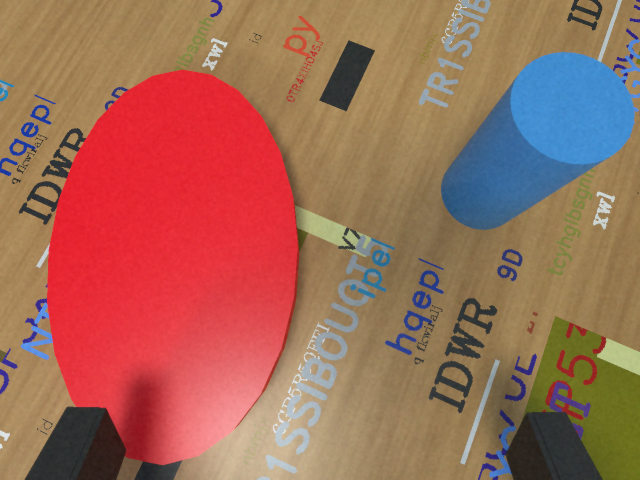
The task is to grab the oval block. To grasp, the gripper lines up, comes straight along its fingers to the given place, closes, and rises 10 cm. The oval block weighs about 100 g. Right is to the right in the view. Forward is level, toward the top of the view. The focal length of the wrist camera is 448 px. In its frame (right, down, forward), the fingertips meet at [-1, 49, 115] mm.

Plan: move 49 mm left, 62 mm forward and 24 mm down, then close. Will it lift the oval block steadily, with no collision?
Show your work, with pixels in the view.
Open fingertips: [23, 220] and [323, 223]
Their height above the table: 10 mm
Way in: clear.
The fingers overlap it by 17 mm from their tips.
Width at the pads: 80 mm
Once gripped, the pads press on it head-on.
Weight: about 100 g
Center of mass: [179, 251]
The pads can hold that.
Answer: Yes.

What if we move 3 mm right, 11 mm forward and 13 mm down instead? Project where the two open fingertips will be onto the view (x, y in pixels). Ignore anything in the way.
[151, 379] and [501, 383]

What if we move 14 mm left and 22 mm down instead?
[103, 415] and [438, 419]

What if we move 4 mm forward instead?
[119, 411] and [513, 415]

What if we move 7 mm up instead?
[104, 435] and [527, 439]

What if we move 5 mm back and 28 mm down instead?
[154, 431] and [478, 435]
